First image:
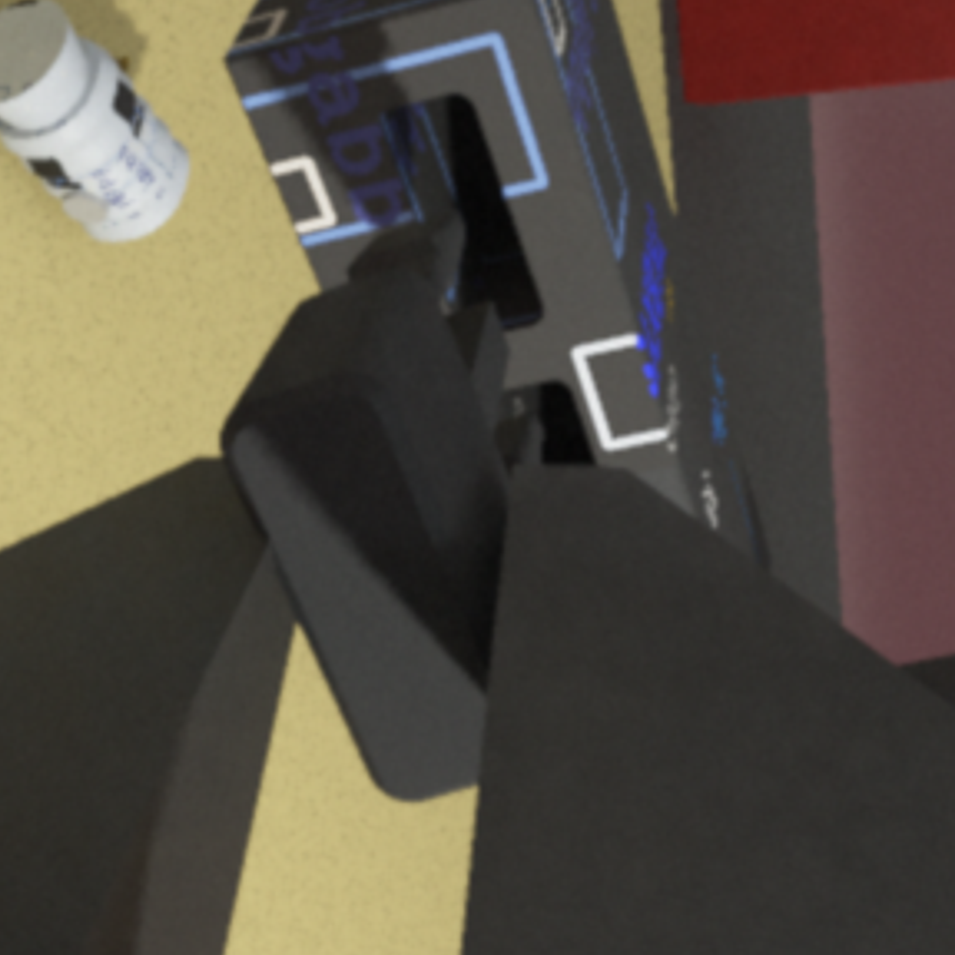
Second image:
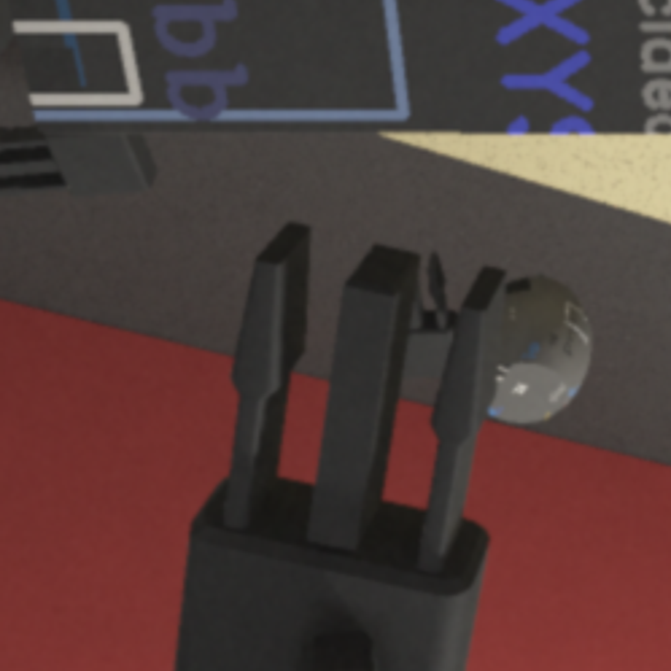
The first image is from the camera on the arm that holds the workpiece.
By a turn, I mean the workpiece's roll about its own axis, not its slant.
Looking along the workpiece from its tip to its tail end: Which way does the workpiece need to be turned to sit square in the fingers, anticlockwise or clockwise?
anticlockwise

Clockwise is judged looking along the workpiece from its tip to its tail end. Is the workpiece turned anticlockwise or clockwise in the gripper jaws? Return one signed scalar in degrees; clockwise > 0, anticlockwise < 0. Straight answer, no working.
21
